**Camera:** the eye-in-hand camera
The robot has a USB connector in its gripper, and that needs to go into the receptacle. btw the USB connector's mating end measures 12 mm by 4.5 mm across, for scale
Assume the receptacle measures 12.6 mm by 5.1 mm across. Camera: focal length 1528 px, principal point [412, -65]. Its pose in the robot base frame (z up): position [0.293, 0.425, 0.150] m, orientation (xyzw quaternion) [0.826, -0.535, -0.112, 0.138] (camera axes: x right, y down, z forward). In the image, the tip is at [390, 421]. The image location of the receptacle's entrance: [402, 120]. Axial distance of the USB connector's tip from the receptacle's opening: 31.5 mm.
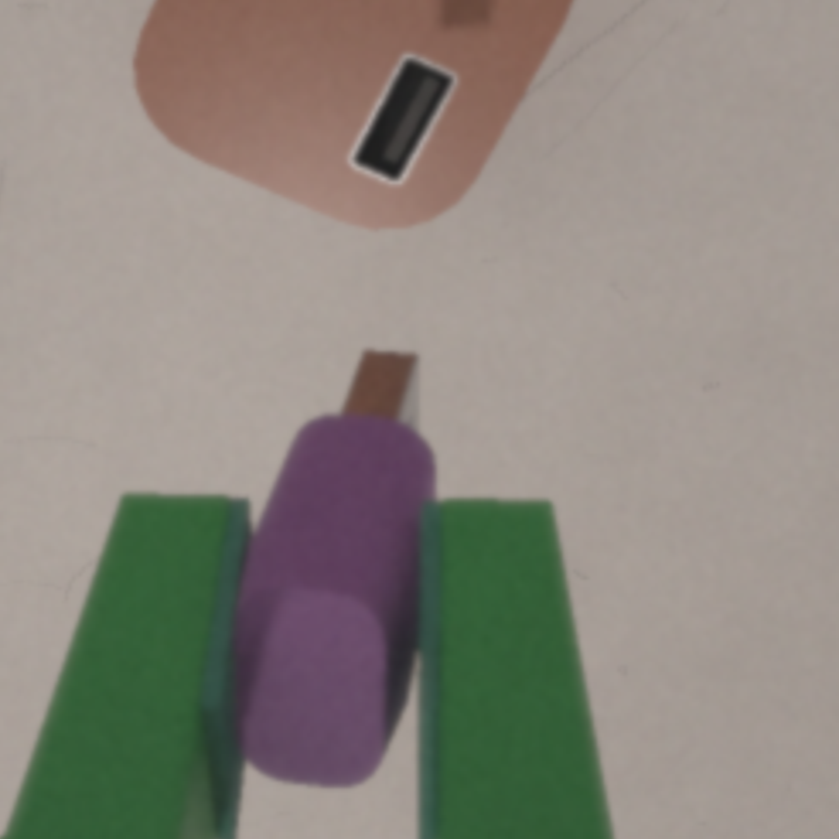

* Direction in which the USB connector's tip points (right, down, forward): [0.14, -0.21, 0.97]
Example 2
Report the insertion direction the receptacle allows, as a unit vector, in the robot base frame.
[0.00, 0.00, -1.00]
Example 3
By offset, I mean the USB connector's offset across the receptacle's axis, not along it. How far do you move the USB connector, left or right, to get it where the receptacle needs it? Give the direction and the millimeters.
1 mm left
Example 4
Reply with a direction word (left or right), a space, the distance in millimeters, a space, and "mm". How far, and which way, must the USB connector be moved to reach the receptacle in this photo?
left 1 mm
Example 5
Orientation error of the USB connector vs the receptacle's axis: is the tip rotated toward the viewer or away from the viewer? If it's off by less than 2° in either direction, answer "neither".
Away
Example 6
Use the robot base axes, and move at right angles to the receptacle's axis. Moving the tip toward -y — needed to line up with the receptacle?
No
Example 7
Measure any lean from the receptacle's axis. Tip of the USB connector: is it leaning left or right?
Right.
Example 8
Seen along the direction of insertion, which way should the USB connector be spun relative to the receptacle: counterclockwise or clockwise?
It should be spun clockwise.
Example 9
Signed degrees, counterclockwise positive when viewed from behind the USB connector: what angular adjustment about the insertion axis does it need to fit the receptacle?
-26
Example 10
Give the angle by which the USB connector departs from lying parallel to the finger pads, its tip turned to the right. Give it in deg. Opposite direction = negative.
7
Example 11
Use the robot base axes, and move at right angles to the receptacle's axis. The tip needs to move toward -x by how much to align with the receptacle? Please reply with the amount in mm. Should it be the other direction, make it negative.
-9
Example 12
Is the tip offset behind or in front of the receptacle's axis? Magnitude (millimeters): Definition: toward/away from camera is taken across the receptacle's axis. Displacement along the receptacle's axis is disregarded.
Behind, 10 mm
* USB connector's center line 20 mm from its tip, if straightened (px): [375, 618]
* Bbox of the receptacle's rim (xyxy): [349, 54, 456, 183]
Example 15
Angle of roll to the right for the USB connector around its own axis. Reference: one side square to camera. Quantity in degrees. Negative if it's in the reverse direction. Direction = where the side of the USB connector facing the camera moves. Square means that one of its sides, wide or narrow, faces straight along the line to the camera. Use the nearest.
-15
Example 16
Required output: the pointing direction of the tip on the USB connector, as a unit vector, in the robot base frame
[-0.08, -0.15, -0.98]
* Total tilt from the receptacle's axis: 10°
